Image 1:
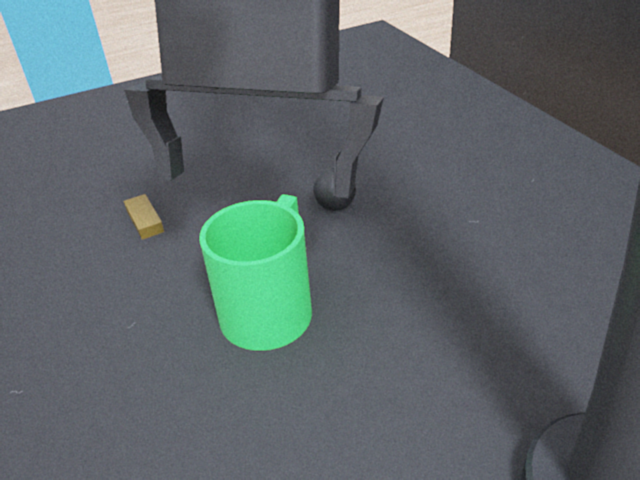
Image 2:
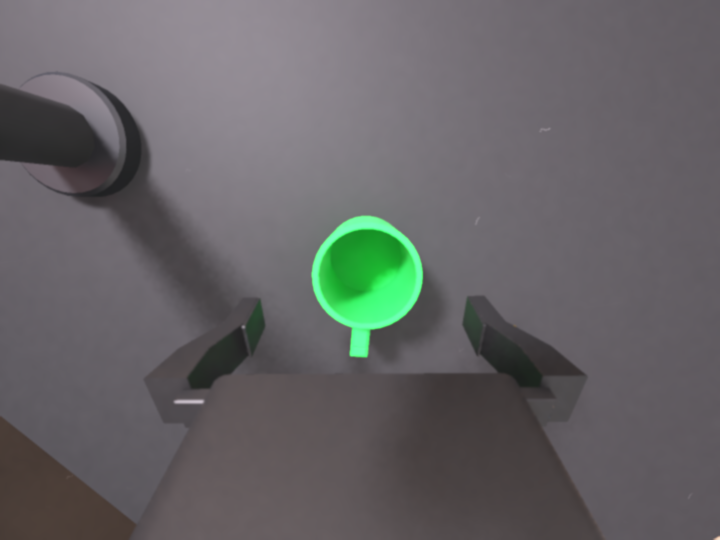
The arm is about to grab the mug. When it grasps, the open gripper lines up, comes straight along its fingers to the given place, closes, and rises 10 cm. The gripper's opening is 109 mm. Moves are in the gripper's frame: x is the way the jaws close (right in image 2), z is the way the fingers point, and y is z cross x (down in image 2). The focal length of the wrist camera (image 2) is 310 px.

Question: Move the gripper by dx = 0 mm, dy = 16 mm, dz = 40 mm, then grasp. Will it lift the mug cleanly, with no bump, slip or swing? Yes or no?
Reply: Yes

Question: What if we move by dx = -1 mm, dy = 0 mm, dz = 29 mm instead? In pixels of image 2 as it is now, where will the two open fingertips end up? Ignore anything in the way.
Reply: (274, 285) and (448, 283)

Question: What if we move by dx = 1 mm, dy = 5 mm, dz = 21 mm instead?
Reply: (276, 298) and (455, 297)

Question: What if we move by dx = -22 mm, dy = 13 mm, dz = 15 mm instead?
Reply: (238, 315) and (418, 314)

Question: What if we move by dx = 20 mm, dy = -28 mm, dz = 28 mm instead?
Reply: (303, 243) and (491, 241)

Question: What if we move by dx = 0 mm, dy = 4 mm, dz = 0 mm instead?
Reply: (264, 318) and (463, 317)

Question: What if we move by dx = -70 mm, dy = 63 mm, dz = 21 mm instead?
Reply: (185, 369) and (341, 368)

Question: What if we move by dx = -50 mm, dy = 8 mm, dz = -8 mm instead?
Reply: (168, 334) and (372, 333)
